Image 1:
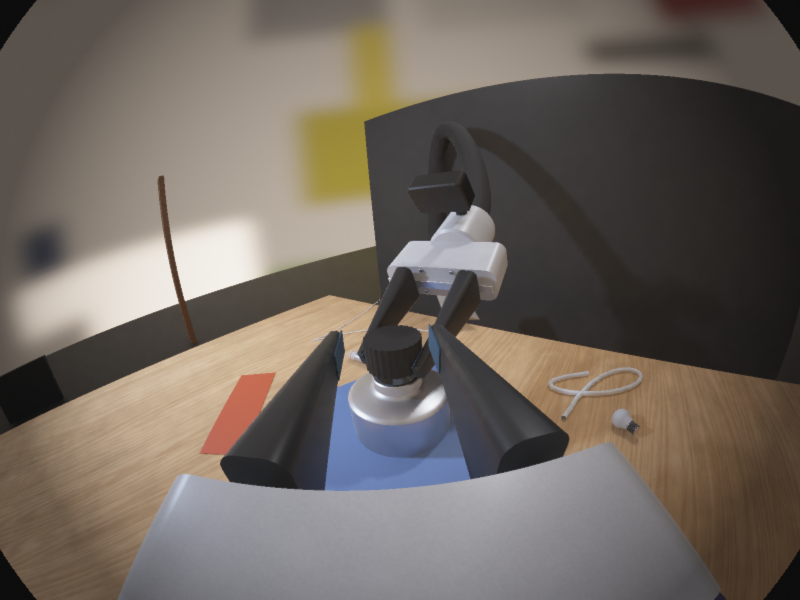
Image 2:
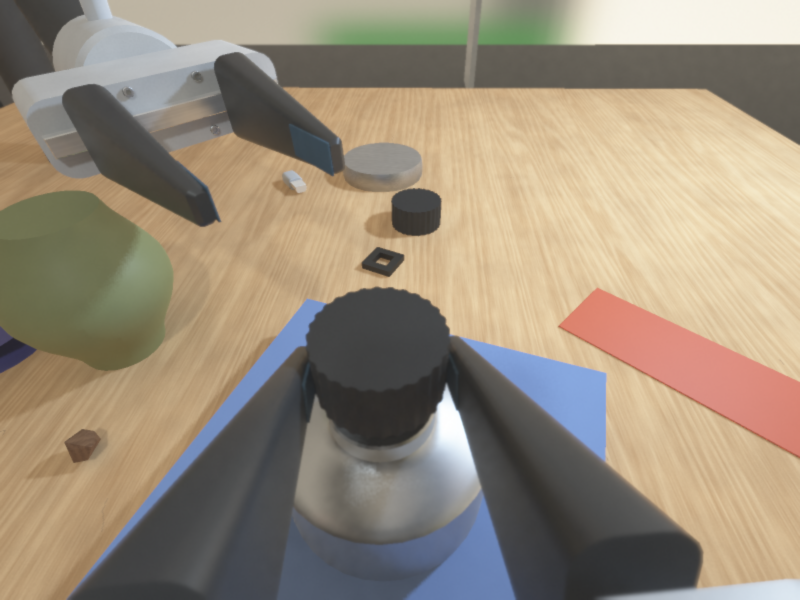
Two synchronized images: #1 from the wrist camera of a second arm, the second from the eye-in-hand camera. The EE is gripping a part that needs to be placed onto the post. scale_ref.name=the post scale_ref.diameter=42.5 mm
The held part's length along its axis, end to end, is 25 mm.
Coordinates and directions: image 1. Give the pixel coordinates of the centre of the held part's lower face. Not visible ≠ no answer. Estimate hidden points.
[394, 363]
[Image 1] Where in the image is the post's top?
[396, 373]
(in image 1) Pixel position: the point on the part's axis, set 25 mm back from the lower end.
[391, 337]
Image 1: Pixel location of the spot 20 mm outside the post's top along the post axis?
[394, 353]
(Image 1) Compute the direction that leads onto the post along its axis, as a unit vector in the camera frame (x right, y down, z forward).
[0.09, 0.95, 0.32]
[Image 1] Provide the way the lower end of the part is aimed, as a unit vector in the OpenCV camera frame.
[0.09, 0.95, 0.31]
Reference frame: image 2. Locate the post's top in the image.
[381, 398]
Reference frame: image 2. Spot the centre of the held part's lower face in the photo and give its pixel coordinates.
[381, 380]
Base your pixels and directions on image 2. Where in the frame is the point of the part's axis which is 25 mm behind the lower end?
[378, 333]
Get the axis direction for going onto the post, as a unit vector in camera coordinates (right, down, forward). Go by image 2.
[0.01, 0.75, 0.66]
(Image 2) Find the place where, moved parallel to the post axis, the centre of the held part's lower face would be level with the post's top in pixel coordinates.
[382, 396]
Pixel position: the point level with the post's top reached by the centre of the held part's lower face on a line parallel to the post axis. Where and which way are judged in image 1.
[395, 373]
